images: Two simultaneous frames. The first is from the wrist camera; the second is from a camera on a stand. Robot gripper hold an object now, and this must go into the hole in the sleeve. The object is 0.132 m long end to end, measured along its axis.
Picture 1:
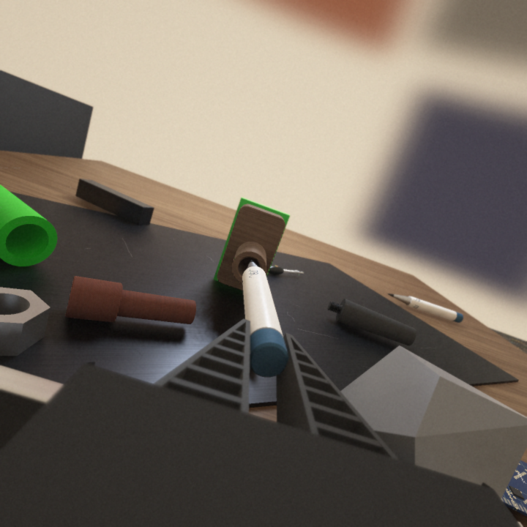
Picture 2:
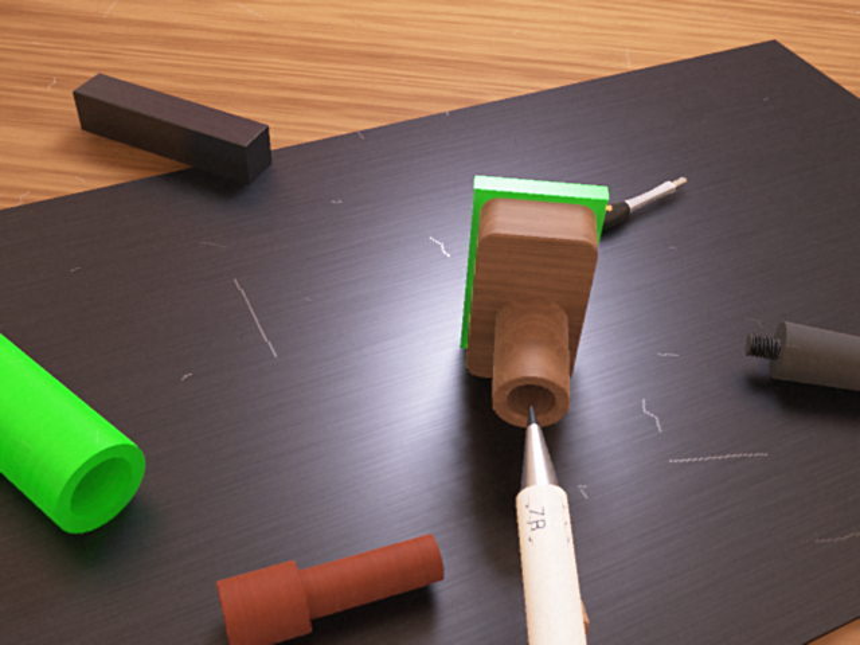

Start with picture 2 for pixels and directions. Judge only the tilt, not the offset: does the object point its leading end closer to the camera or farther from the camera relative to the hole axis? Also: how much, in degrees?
closer, 1 degree
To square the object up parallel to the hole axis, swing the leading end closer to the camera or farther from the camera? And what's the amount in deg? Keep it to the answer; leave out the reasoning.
farther, 1 degree
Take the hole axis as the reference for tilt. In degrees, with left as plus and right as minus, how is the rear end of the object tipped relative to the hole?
-5°
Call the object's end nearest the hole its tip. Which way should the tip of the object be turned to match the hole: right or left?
Right
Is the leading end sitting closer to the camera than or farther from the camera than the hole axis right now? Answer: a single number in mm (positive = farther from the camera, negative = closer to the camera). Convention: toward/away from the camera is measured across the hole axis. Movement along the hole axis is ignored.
-8.5
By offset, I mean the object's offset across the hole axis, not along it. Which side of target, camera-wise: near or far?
Near.
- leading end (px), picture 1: (251, 261)
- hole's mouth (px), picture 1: (249, 268)
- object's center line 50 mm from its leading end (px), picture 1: (255, 284)
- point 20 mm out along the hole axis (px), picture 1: (247, 275)
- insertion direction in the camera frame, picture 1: [0.00, -0.25, 0.97]
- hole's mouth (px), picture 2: (530, 403)
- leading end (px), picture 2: (531, 407)
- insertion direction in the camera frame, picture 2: [0.08, -0.70, 0.71]
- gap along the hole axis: 9.4 mm
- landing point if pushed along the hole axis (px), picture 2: (531, 387)
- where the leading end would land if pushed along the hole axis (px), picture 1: (251, 258)
